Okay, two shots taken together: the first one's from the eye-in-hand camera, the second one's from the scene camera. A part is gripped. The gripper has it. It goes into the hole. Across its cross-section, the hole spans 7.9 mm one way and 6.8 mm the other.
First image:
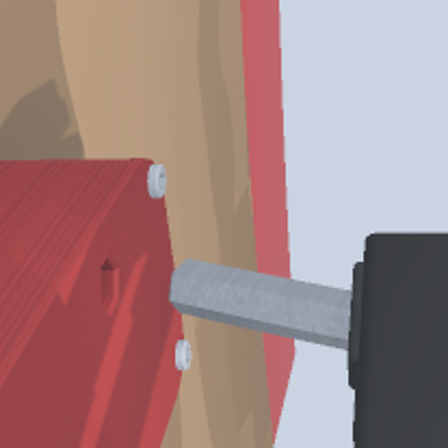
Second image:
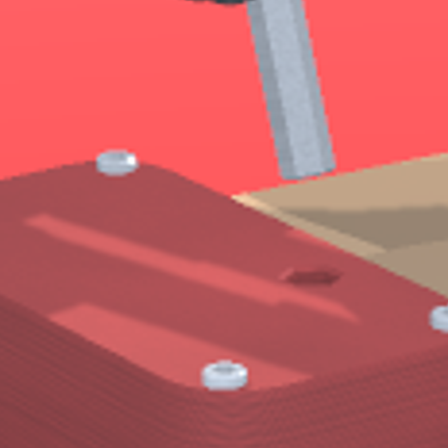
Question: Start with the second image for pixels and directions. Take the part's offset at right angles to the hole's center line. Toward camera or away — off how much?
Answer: 6.0 mm away from the camera.
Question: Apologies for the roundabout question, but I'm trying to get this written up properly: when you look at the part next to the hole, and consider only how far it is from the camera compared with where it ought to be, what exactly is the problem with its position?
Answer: It's too far from the camera
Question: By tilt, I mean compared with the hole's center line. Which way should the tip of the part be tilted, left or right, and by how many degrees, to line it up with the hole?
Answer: Left, 11 degrees
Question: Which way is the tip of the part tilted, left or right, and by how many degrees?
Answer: Right, 11 degrees
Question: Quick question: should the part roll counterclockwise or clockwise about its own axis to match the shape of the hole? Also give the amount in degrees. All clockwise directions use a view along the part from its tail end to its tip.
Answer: Can't tell exactly from this view: somewhere between 25° clockwise and 5° counterclockwise. I'd look again from closer, or from another side.
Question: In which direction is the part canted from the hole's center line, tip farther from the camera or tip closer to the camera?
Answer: Closer
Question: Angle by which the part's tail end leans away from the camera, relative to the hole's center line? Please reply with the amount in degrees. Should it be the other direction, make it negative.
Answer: 13
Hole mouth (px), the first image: [110, 284]
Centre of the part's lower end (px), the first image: [180, 284]
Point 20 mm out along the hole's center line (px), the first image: [246, 286]
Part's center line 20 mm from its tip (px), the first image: [318, 314]
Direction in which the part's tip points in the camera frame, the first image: [-0.96, -0.15, 0.25]
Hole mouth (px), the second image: [311, 275]
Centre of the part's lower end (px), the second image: [309, 175]
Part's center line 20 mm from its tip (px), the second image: [279, 29]
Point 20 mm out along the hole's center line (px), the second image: [309, 133]
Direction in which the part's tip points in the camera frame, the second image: [0.21, 0.97, 0.13]
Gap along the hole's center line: 12.1 mm
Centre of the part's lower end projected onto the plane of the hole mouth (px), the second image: [310, 260]
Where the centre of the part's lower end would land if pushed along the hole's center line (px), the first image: [95, 283]
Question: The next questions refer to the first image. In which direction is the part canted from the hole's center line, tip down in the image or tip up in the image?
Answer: Up
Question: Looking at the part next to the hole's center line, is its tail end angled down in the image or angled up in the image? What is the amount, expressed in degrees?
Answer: Down, 10°
